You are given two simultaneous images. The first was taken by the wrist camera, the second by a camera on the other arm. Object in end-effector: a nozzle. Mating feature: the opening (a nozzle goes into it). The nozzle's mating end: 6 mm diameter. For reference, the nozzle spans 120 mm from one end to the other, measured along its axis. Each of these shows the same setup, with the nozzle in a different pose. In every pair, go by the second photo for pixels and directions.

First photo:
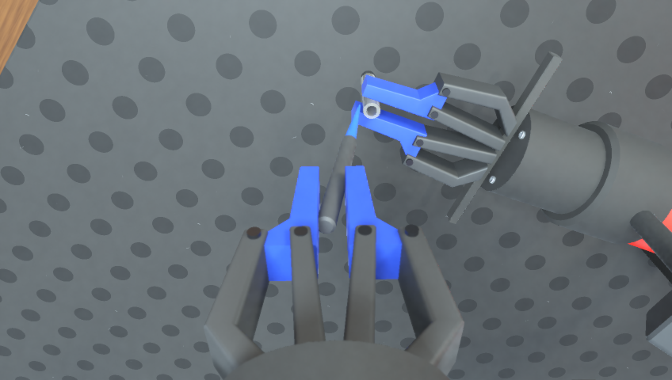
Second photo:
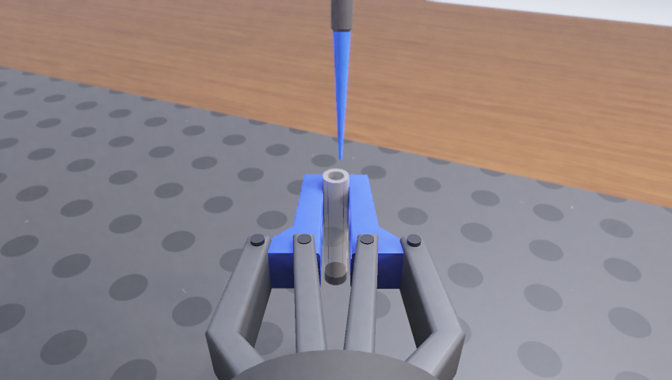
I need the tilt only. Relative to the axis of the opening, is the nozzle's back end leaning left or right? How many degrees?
0 degrees
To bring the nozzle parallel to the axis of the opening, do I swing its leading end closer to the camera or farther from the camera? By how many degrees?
Farther, 8 degrees
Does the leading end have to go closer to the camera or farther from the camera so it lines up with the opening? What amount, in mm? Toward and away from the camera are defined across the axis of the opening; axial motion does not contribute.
Closer, 8 mm
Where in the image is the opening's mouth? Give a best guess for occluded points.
(335, 175)
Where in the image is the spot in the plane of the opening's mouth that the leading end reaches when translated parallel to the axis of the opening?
(340, 164)

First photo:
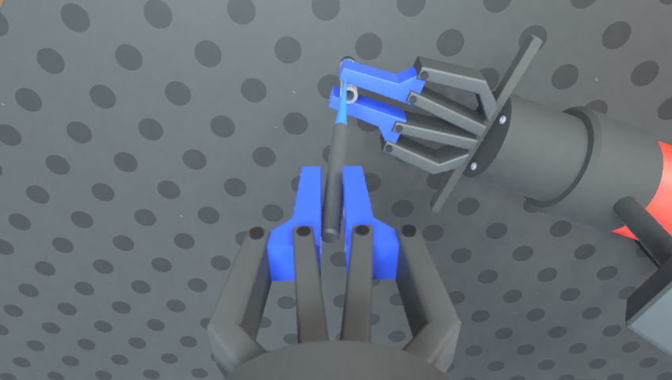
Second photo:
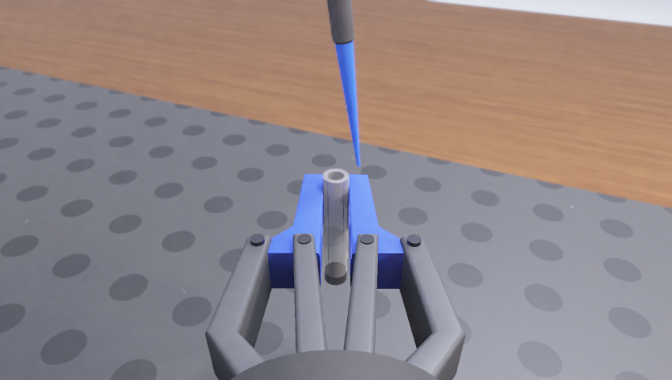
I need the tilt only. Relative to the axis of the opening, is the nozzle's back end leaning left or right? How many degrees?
Left, 8 degrees
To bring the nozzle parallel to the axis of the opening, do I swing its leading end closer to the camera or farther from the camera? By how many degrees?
0 degrees
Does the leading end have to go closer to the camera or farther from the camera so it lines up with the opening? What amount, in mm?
Closer, 6 mm
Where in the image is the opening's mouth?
(335, 175)
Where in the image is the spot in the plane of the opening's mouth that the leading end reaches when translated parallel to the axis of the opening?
(358, 168)

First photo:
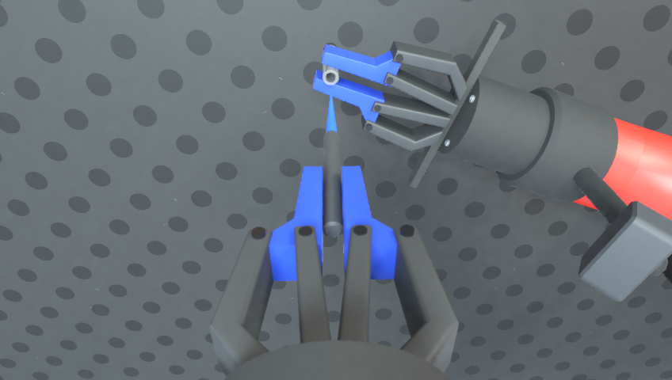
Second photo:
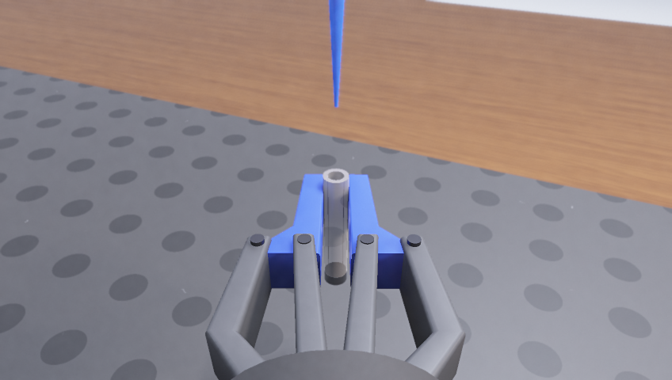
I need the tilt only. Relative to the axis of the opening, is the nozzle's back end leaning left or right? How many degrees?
0 degrees
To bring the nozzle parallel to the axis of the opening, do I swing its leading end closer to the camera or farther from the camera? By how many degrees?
0 degrees
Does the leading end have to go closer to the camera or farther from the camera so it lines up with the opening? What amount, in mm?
0 mm
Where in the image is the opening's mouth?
(335, 175)
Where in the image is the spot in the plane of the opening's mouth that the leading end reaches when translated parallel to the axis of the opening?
(335, 175)

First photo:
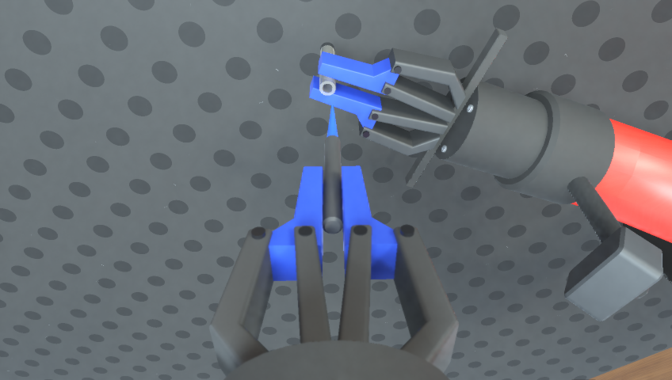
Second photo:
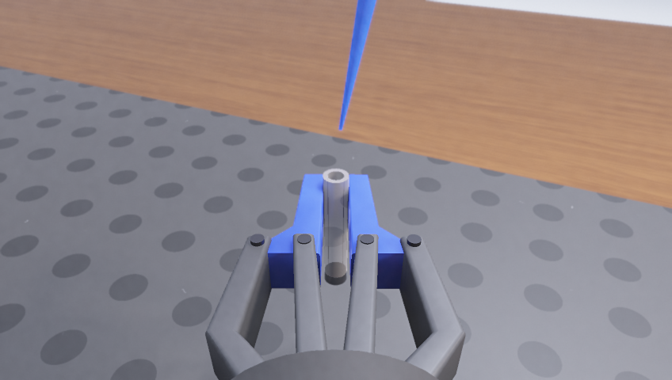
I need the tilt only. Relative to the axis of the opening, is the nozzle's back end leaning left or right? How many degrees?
Right, 10 degrees
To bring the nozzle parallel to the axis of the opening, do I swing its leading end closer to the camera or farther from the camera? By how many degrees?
Farther, 4 degrees
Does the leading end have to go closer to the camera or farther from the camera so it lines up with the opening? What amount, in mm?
Farther, 2 mm
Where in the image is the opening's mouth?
(335, 175)
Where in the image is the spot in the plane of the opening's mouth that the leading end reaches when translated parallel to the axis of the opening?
(339, 179)
